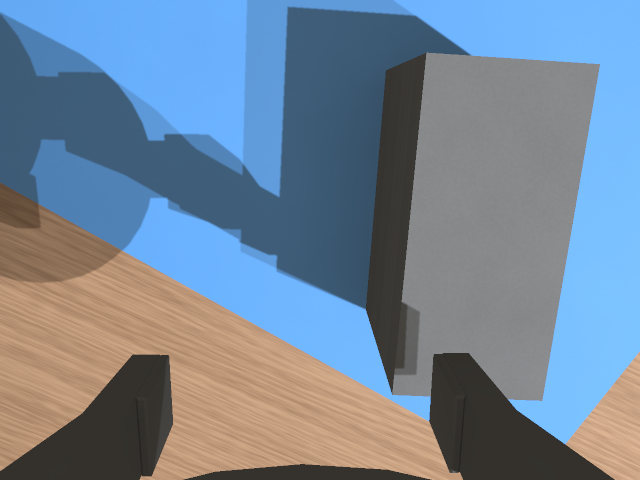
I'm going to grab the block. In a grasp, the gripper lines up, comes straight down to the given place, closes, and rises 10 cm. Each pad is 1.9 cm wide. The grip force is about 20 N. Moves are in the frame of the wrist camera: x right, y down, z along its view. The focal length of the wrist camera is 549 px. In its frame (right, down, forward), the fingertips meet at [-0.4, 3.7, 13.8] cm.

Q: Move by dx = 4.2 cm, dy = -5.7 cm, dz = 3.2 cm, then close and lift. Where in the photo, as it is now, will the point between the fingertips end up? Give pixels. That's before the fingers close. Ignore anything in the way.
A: [442, 175]

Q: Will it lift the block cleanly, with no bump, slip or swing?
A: Yes

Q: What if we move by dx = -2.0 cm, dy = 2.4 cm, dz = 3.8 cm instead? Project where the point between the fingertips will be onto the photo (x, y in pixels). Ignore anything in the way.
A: [243, 432]

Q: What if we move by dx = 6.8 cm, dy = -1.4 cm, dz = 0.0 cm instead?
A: [572, 334]
